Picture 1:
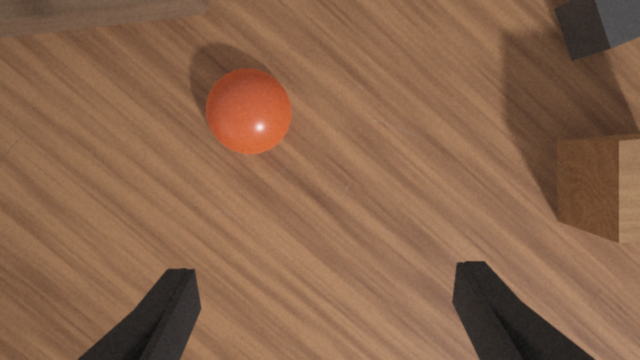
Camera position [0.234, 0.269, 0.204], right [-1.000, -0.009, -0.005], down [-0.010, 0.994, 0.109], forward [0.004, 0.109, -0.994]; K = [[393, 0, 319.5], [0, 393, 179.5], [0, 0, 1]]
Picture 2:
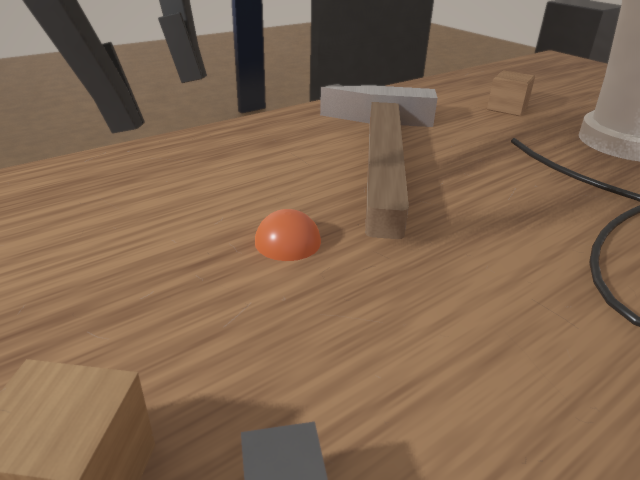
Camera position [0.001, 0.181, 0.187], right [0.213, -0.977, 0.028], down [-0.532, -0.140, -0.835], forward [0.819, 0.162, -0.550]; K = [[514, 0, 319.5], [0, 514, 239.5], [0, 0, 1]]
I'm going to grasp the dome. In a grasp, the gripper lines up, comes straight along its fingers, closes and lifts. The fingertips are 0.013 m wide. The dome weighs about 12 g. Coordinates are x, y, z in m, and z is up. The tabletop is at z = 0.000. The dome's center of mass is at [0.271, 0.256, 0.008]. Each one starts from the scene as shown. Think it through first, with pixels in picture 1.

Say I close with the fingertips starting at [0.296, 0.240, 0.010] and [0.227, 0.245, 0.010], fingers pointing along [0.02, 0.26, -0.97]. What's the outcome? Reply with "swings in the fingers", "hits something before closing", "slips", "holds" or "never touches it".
Open fingertips: [195, 77] and [337, 89]
Their height above the table: 0.010 m
Way in: clear.
The fingers overlap it by 0.008 m from their tips.
They meet a corner or a slope.
That's too steep for friction to hold.
Answer: slips

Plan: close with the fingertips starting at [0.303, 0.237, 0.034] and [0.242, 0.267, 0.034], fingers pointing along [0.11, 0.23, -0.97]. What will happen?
Open fingertips: [158, 59] and [305, 133]
Their height above the table: 0.034 m
Way in: clear.
Between the pads: nothing. They close 0.012 m short of it.
Answer: The fingers miss it, and close on air.
